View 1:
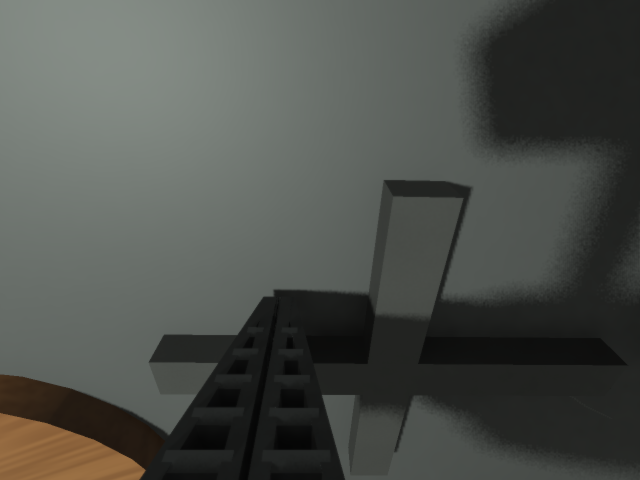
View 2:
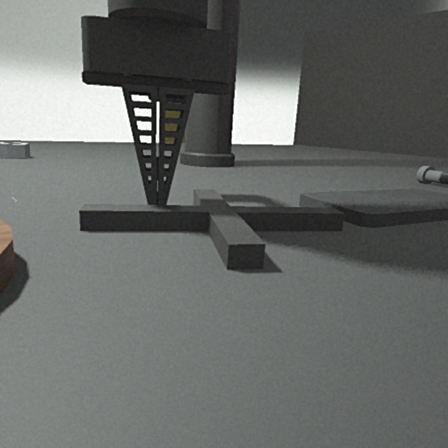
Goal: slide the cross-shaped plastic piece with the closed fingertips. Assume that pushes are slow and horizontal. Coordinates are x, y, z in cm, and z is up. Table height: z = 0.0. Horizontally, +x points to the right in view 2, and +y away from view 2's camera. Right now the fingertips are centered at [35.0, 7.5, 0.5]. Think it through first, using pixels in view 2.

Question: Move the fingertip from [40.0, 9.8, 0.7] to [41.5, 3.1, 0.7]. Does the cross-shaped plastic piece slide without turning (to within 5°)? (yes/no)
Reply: Center of mass: [219, 218]
Path: [230, 203] to [260, 230]
Looking along the push, its line passes 1.7 cm left of the center of mass.
Pushing on the left turns it clockwise.
Answer: no
